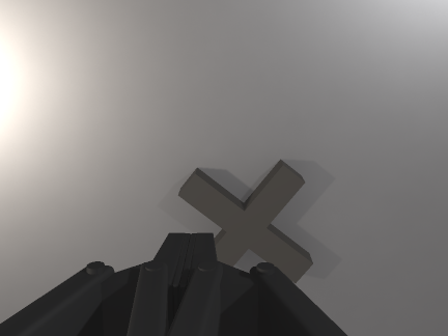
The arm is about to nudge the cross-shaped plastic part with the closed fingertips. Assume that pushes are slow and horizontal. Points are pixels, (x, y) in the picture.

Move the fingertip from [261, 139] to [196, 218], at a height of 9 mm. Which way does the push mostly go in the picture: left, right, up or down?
down

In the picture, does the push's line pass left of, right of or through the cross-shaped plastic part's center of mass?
Left of it

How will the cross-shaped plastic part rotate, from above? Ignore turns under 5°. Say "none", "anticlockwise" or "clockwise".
anticlockwise
